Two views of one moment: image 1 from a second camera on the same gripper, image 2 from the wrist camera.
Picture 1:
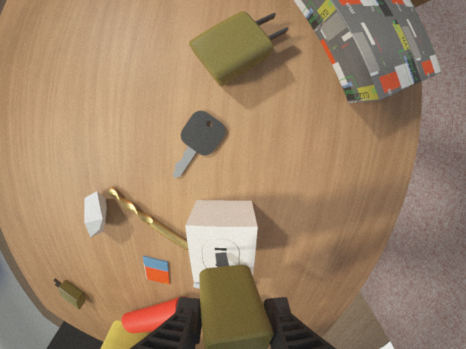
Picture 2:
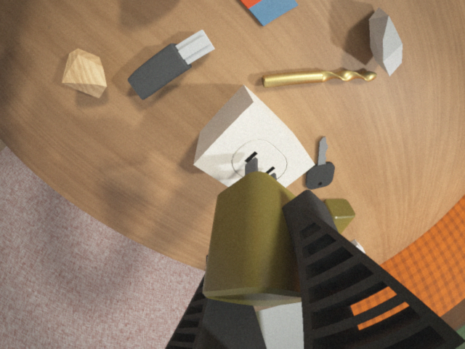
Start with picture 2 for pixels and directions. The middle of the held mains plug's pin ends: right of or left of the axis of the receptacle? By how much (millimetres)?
0.2 mm left
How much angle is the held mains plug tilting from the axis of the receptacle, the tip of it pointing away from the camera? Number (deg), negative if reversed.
-3
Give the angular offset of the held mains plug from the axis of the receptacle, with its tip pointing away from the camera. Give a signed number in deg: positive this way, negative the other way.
-3
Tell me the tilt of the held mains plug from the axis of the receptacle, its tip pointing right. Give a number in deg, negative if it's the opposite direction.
+9
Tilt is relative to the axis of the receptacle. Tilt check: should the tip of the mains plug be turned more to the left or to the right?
left
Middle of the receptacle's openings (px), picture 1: [220, 257]
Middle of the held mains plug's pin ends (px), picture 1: [220, 261]
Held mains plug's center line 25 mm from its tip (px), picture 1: [227, 294]
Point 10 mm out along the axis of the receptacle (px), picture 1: [219, 268]
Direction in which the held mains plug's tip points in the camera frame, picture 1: [-0.17, -0.30, 0.94]
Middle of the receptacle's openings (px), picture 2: [260, 164]
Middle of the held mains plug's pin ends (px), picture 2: [261, 168]
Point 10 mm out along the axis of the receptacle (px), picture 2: [264, 178]
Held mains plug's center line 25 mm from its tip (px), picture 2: [262, 215]
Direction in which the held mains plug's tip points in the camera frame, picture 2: [0.08, -0.70, 0.71]
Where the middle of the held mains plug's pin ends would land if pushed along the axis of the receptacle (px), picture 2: [259, 164]
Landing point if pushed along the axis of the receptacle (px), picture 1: [221, 257]
